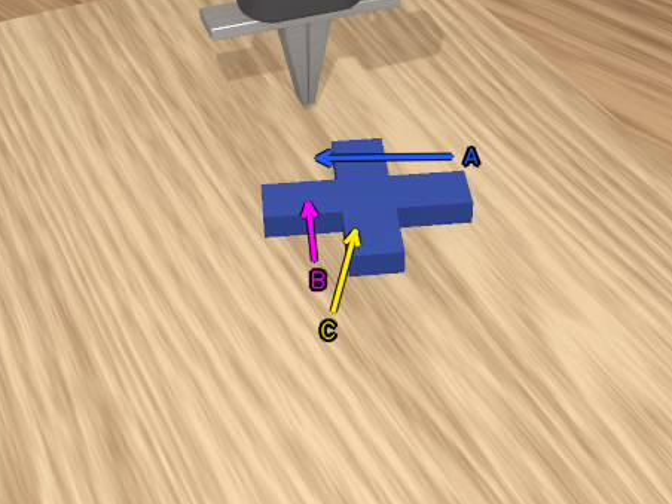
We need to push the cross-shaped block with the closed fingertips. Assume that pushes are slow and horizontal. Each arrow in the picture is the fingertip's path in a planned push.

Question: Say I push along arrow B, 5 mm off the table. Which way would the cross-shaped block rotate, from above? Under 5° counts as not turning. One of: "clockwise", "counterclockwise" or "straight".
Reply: clockwise
